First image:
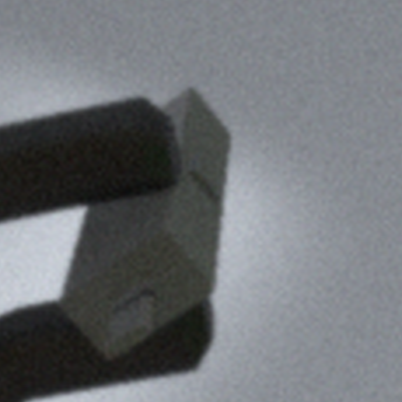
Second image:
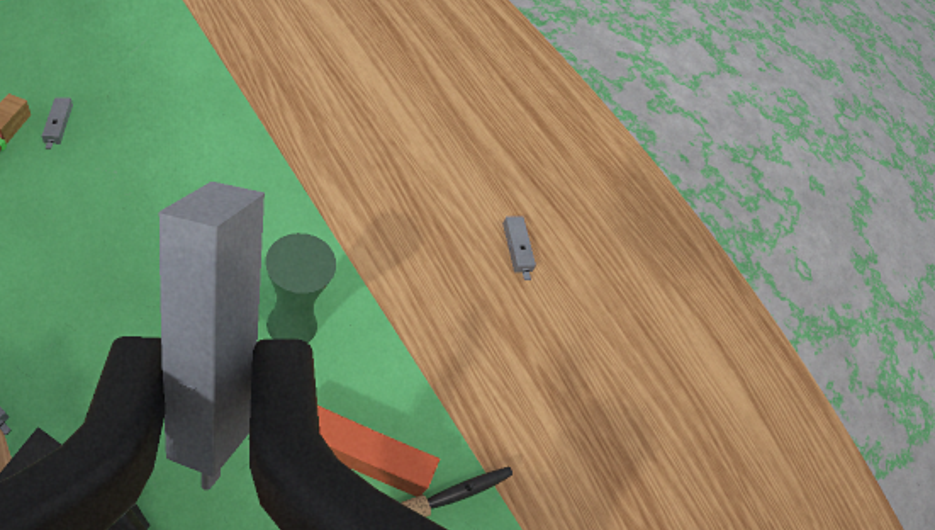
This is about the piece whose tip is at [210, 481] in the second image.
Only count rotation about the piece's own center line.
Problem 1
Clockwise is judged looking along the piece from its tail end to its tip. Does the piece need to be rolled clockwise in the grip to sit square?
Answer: no
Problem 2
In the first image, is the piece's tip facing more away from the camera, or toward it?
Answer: toward
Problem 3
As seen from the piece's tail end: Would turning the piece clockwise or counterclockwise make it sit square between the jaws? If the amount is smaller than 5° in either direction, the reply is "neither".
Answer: counterclockwise
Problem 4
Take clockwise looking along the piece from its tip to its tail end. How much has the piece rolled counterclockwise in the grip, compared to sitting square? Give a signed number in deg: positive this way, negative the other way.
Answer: 25
